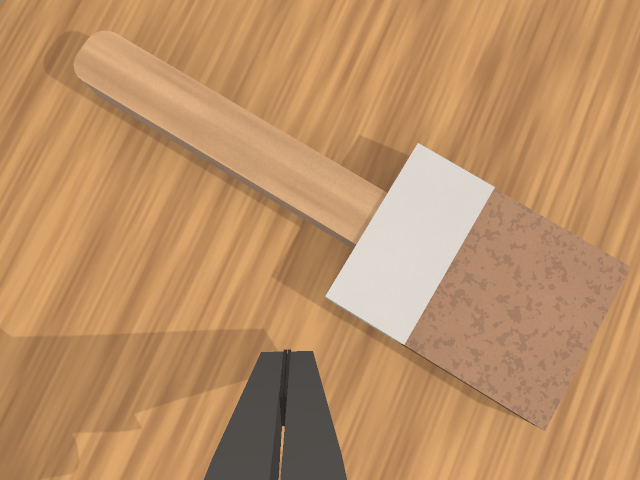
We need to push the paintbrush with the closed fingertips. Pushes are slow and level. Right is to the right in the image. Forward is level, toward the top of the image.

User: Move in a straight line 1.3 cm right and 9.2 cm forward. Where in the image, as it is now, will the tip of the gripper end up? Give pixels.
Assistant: [331, 63]

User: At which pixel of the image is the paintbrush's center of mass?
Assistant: [379, 227]

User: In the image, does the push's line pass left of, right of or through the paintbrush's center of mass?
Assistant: Left of it

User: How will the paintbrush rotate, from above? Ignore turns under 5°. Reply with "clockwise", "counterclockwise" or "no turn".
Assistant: clockwise
